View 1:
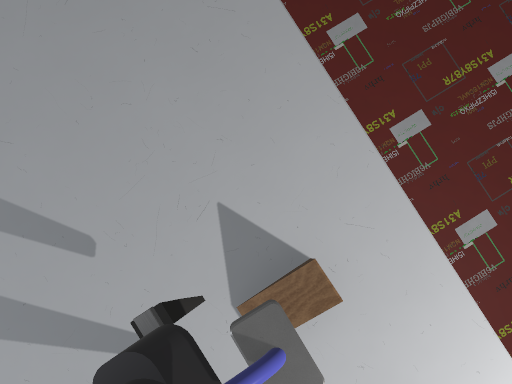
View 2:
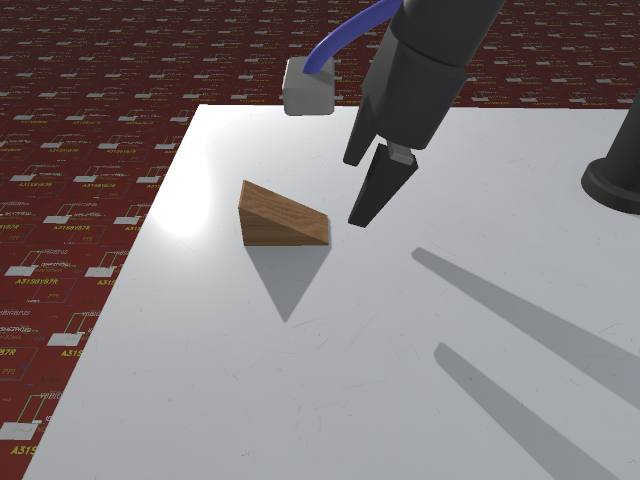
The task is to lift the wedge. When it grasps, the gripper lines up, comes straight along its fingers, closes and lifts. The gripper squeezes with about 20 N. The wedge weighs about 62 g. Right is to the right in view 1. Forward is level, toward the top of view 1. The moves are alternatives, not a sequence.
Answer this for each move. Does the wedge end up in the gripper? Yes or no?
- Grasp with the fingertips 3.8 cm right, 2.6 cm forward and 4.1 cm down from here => Yes
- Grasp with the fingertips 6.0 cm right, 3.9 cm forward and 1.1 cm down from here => No
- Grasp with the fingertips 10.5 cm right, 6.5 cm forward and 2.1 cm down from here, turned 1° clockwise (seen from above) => Yes
